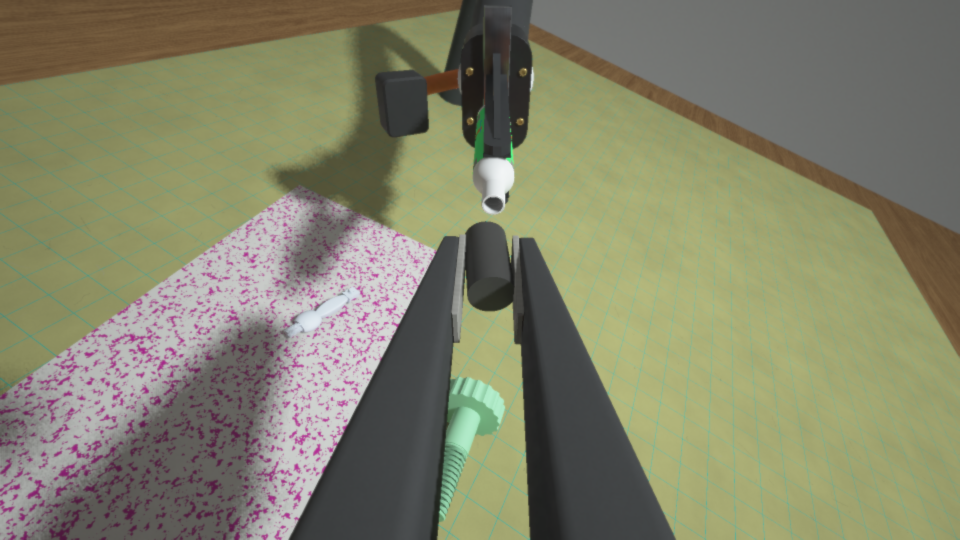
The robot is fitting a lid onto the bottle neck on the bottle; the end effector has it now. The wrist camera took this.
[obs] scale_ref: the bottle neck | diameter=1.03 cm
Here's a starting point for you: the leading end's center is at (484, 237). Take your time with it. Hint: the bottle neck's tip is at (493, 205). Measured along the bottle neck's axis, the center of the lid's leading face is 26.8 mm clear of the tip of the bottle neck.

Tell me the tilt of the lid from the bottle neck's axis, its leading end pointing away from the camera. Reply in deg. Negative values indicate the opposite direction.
-1
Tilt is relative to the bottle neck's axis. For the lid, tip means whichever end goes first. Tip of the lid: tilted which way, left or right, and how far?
5° to the left
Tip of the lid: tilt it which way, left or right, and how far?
5° to the right
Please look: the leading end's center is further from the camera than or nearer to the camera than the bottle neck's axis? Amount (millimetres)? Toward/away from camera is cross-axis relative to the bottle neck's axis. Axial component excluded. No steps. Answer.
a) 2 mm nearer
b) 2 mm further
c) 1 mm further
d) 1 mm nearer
a
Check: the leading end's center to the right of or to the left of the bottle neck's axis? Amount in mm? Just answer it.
3 mm left
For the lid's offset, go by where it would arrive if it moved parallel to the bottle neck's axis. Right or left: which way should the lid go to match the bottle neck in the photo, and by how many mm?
Right, 3 mm
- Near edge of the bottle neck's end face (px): (493, 194)
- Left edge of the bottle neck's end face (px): (481, 204)
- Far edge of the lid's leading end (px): (484, 253)
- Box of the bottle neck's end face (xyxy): [481, 194, 505, 214]
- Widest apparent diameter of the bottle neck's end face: 24 px
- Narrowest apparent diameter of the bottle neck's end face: 20 px
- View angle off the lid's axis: 38°
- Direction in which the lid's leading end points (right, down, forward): [-0.07, -0.63, 0.77]
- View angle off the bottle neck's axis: 32°
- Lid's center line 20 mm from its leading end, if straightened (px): (484, 272)
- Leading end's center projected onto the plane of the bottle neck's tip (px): (485, 200)
